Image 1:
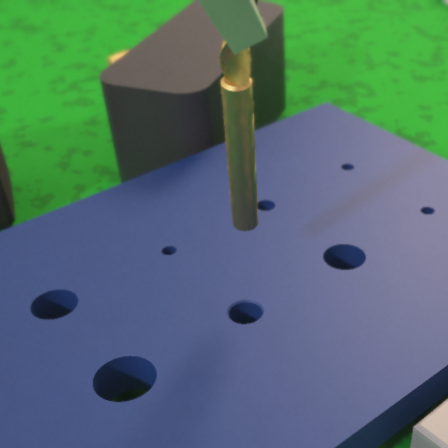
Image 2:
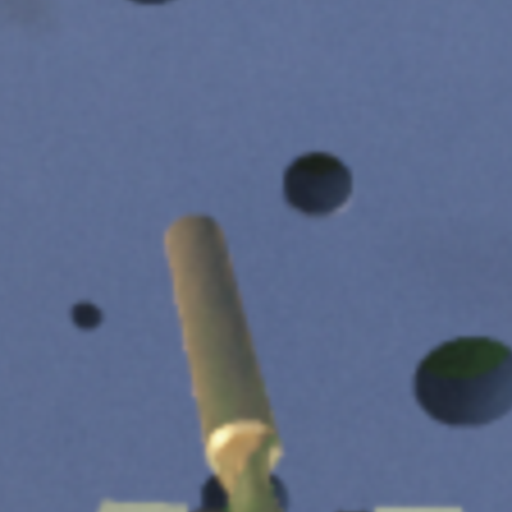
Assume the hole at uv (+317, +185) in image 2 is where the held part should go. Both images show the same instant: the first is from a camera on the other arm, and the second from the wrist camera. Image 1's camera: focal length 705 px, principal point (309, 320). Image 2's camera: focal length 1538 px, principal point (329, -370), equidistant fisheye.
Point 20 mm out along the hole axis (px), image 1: (236, 205)
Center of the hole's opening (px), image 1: (245, 311)
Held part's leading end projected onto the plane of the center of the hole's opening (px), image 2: (205, 168)
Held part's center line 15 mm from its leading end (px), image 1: (240, 147)
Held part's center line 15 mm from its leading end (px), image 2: (220, 350)
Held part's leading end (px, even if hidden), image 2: (194, 237)
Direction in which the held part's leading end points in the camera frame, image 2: [-0.18, -0.10, 0.98]
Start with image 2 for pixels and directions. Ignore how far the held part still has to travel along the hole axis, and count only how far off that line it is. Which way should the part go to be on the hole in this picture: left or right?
right
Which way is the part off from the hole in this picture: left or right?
left
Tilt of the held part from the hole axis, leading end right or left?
Left
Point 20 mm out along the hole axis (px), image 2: (316, 321)
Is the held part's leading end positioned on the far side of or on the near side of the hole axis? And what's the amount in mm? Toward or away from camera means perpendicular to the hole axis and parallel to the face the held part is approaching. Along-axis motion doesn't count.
Near side, 0.6 mm
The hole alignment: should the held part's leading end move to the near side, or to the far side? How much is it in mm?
Far side, 0.6 mm
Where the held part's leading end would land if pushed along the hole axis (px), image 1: (249, 278)
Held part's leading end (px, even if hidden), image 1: (245, 223)
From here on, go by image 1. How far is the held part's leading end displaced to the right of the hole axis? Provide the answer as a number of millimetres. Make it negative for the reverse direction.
+1.1
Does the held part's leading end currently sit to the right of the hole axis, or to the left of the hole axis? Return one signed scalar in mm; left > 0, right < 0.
-1.1
